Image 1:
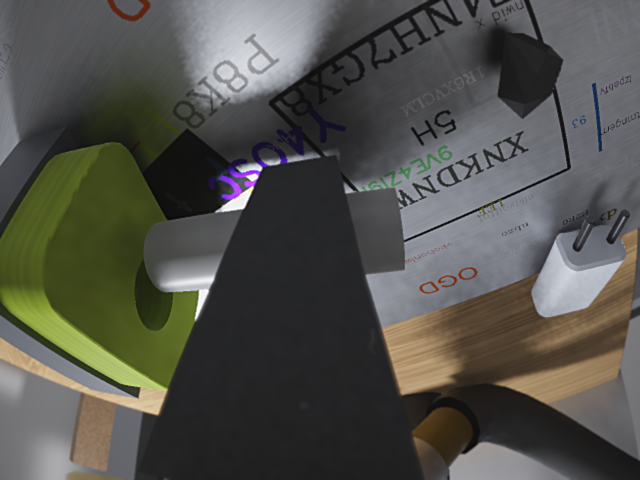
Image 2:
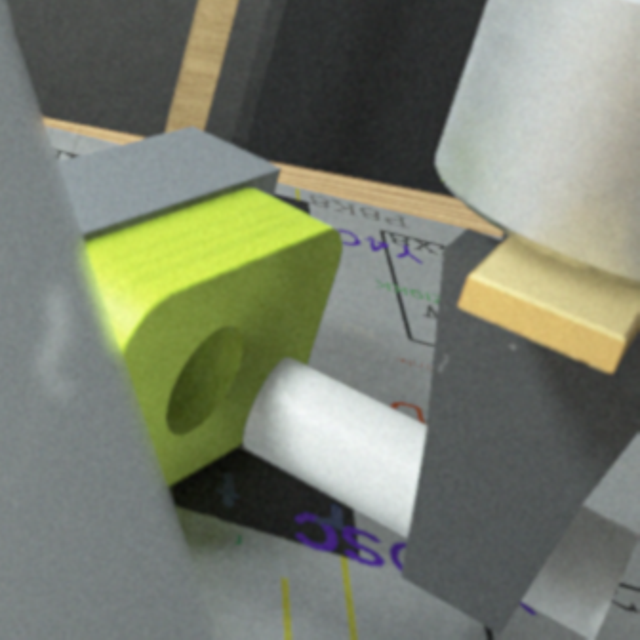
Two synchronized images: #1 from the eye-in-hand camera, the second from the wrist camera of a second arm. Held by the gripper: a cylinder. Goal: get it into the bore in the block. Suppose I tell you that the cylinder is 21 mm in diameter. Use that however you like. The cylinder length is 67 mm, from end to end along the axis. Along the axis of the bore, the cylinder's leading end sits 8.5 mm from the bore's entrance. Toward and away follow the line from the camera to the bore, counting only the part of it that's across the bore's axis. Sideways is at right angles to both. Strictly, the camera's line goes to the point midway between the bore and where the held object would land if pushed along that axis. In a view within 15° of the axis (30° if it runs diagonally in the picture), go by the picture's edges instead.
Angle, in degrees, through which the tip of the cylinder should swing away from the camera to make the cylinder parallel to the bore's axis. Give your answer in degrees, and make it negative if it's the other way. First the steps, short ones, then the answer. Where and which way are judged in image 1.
If it were straight, the cylinder would be seen about 61° from end-on
It's seen about 55° from end-on
Its tail end leans 61 - 55 = 6° towards the camera, so its tip points away from the camera
Final answer: -6
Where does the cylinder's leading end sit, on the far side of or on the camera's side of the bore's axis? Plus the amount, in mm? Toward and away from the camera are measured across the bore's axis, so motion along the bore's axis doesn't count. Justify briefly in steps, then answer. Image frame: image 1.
Image 1: tip at (165, 257), bore at (155, 292)
Image 2: tip at (268, 403), bore at (205, 380)
Let g be the gap along the axis, d the offset away from image 1's camera, and s the offset downward in image 1
s ≈ -11.0 mm
In image 1 it looks 2.8 mm out along the axis: 0.86 g + 0.5 d + 0.03 s = 2.8
In image 2 it looks -3.1 mm across the axis (down is positive): 0.91 d - 0.41 s = -3.1
Solving: g = 8.5 mm, d = -8.4 mm
Final answer: 8.4 mm to the camera's side
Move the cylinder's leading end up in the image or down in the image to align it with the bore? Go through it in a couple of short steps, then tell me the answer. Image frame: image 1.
Tip at (165, 257), bore at (155, 292)
Gap along the axis ≈ 8.5 mm
Pushed straight in, it lands at (141, 257)
Its miss has a component of 34.7 px up in the image
Scale that way ≈ 3.16 px/mm
Offset = 34.7 / 3.16 = 11.0 mm
Final answer: Down
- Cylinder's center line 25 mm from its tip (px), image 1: (240, 247)
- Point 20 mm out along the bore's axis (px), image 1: (210, 292)
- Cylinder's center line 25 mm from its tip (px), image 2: (385, 464)
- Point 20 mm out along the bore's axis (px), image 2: (289, 434)
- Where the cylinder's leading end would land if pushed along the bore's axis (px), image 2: (234, 381)
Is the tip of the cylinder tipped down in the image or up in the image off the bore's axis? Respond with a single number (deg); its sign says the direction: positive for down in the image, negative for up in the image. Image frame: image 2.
4
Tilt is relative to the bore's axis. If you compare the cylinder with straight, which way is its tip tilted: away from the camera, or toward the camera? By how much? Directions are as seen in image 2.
Toward the camera, 6 degrees
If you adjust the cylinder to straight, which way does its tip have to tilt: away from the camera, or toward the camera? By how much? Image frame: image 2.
Away from the camera, 6 degrees
